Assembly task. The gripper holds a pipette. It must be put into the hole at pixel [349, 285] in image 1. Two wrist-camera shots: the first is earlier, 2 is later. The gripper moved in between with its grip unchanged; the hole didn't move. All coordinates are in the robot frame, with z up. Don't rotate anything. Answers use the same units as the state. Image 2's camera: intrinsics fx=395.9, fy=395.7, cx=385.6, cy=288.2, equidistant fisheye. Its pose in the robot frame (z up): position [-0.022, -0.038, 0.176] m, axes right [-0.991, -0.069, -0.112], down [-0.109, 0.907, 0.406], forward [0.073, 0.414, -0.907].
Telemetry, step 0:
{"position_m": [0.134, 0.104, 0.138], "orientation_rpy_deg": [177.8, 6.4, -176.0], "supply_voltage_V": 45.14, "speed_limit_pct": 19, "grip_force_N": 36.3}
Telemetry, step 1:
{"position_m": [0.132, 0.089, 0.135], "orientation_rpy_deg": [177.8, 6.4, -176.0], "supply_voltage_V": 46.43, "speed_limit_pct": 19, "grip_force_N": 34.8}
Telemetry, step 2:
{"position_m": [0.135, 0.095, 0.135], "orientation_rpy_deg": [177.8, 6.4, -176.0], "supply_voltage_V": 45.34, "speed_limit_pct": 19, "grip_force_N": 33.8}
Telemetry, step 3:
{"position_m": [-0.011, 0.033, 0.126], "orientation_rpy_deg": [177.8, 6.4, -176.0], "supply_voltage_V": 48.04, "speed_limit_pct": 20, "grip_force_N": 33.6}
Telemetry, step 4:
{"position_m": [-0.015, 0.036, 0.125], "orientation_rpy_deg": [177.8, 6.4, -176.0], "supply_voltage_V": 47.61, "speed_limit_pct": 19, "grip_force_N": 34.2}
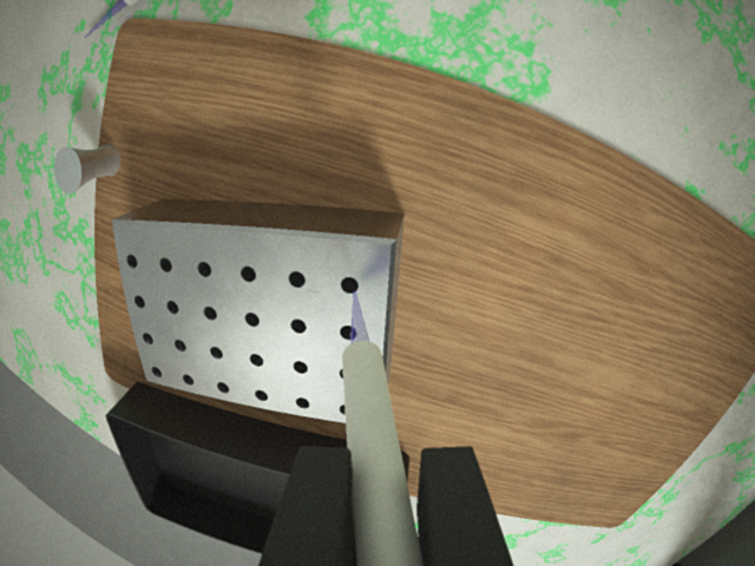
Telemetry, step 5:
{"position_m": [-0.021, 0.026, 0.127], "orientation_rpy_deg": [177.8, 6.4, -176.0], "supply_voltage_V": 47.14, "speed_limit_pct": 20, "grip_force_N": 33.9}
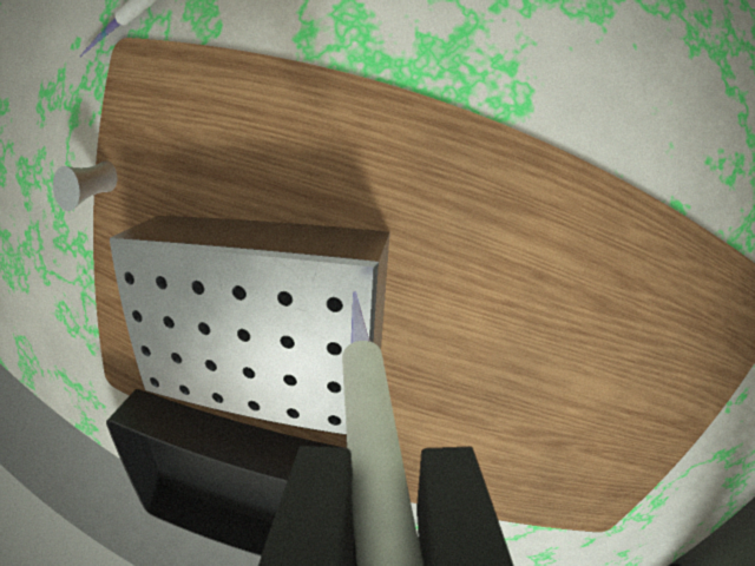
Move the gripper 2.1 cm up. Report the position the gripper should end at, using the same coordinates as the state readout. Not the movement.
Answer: [-0.021, 0.026, 0.148]
